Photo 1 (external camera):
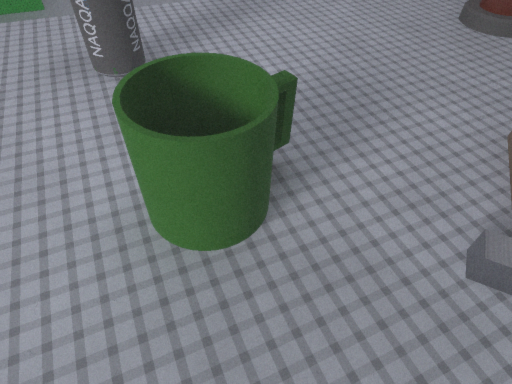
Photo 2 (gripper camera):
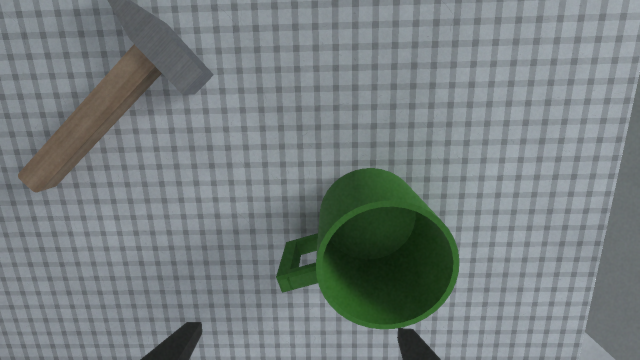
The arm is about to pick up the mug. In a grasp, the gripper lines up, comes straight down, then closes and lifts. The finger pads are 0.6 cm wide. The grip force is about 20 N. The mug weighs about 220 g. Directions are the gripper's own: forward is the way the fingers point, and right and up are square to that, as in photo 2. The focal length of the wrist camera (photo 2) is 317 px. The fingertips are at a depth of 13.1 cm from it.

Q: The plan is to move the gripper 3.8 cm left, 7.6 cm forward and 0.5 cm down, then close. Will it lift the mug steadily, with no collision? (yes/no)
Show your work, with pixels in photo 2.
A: Open fingertips: (189, 250) and (312, 253)
Their height above the table: 6.4 cm
Way in: a finger hits the mug at (316, 266).
Answer: no

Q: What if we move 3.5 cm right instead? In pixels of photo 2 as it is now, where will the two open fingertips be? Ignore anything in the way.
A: (285, 329) and (483, 335)

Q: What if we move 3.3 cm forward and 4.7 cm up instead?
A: (221, 194) and (390, 198)
